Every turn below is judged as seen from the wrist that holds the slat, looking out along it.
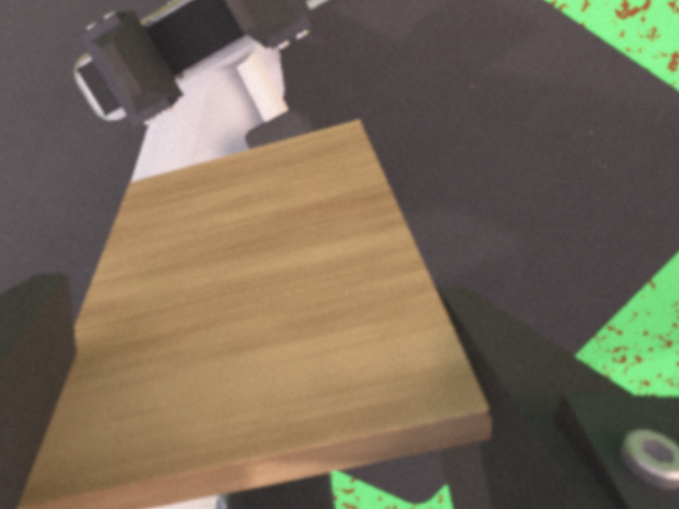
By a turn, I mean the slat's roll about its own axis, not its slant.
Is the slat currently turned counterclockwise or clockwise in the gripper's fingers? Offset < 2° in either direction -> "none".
counterclockwise
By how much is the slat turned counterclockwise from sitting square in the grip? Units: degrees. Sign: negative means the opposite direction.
18
